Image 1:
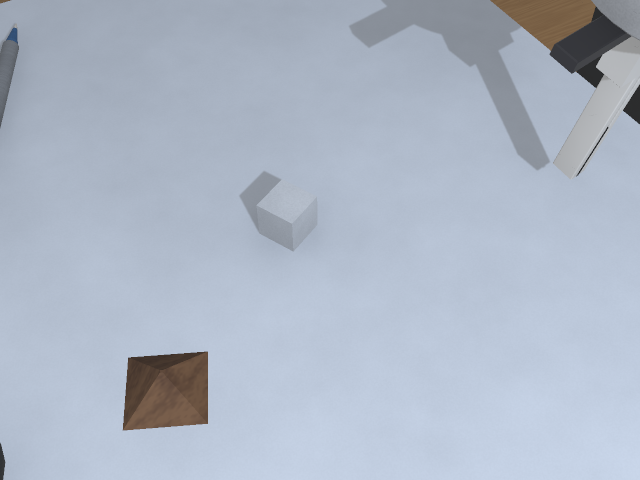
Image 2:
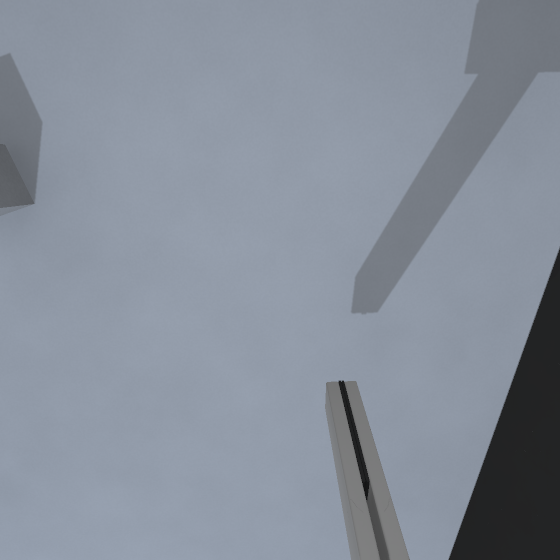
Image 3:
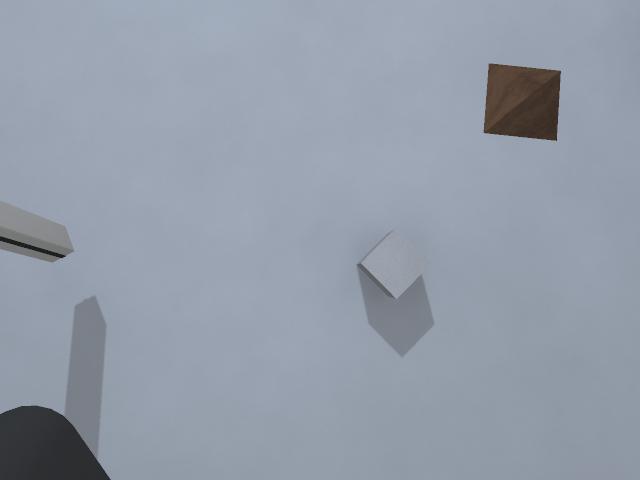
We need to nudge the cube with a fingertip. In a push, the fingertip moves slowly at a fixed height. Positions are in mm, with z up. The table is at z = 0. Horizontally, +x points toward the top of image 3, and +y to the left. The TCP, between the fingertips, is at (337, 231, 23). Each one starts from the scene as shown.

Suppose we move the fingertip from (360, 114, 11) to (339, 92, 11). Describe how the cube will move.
It slides, and turns clockwise by about 30° (seen from above).

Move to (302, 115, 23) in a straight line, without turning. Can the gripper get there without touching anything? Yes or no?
Yes

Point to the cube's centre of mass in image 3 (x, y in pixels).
(391, 264)

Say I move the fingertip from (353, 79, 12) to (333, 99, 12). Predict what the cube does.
It slides, and turns counterclockwise by about 30° (seen from above).

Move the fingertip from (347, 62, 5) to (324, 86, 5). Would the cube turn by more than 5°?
Yes

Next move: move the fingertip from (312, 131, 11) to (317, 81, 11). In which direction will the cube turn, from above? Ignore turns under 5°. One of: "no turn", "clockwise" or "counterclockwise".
counterclockwise
